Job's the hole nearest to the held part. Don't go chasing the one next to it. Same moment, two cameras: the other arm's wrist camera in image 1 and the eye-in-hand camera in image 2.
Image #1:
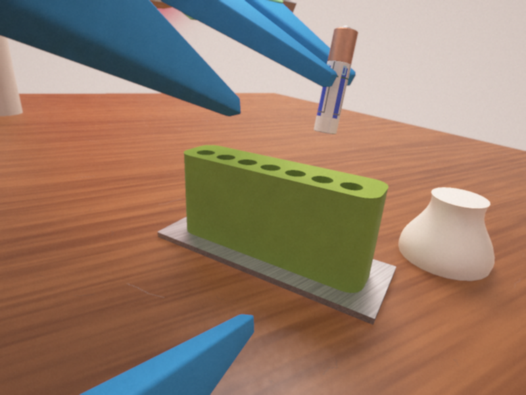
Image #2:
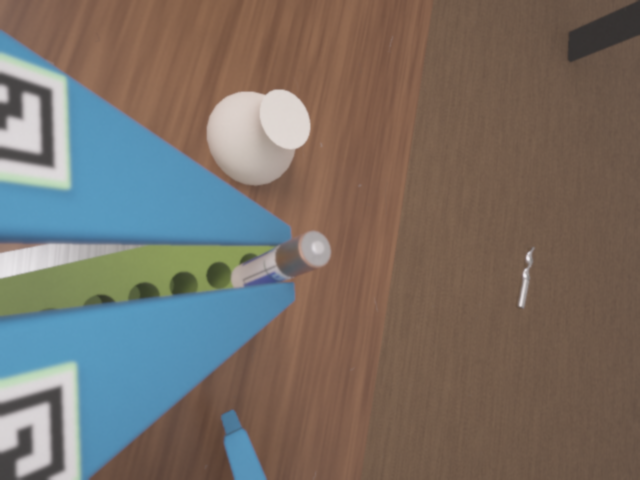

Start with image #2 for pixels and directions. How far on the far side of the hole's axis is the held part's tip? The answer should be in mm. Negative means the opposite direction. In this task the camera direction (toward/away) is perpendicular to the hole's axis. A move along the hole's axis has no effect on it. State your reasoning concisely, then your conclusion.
Image #2: tip at [244, 279], hole at [219, 275]
Image #1: tip at [324, 132], hole at [322, 179]
Let g be the gap along the axis, d the offset away from image #2's camera, and s the offset downward in image #2
s ≈ 1.8 mm
In image #2 it looks 8.7 mm out along the axis: 0.4 g + 0.92 d - 0.01 s = 8.7
In image #1 it looks 21.7 mm out along the axis: 0.95 g - 0.18 d - 0.27 s = 21.7
Solving: g = 23.2 mm, d = -0.6 mm
So: -0.6
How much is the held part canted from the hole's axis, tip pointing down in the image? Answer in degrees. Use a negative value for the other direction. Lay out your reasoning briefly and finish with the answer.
Tip at [244, 279]
30 mm back along its center line: [289, 260]
If it were straight, that would be at [291, 278]
The difference has a component of 18.2 px up in the image
At about 3.4 px/mm, that's 18.2 / 3.4 = 5.4 mm
Its rear end leans asin(5.4 / 30) = 10° that way, so its tip points down in the image
So: 10
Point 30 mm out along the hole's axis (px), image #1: [330, 117]
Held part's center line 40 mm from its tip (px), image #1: [344, 40]
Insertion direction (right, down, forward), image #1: [-0.05, 0.92, 0.39]
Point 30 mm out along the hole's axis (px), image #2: [255, 273]
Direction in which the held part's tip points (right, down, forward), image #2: [-0.57, 0.26, 0.78]
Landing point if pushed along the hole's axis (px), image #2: [217, 279]
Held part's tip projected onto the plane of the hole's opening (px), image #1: [318, 179]
